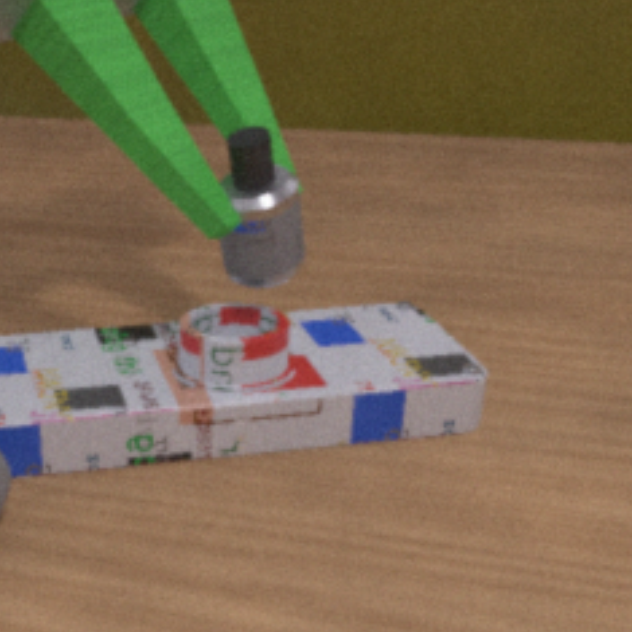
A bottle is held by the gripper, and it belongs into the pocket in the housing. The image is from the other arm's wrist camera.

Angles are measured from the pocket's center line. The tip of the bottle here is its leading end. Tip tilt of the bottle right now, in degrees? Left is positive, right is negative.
-9°

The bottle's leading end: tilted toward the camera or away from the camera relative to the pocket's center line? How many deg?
away, 14°

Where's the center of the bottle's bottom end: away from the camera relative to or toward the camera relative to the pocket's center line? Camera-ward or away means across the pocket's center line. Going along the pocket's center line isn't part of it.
away

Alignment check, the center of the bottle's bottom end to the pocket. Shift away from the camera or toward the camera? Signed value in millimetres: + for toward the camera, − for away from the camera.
15.6

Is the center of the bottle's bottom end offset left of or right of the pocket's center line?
right
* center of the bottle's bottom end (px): (265,269)
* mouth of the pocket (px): (234,321)
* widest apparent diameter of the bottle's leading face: 67 px
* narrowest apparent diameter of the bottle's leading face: 35 px
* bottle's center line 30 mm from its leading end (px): (252,166)
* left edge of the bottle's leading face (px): (232,274)
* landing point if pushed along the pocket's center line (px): (264,301)
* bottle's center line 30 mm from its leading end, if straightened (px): (270,155)
